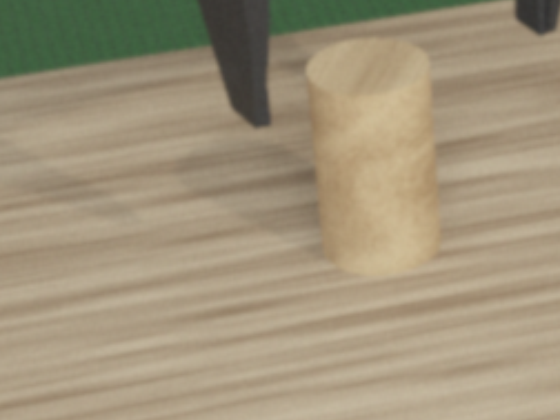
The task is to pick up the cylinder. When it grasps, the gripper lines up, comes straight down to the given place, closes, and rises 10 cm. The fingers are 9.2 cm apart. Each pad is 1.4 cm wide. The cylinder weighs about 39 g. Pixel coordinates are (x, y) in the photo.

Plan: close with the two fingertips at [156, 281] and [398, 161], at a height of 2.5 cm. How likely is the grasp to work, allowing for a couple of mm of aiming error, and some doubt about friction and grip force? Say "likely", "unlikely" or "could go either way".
unlikely
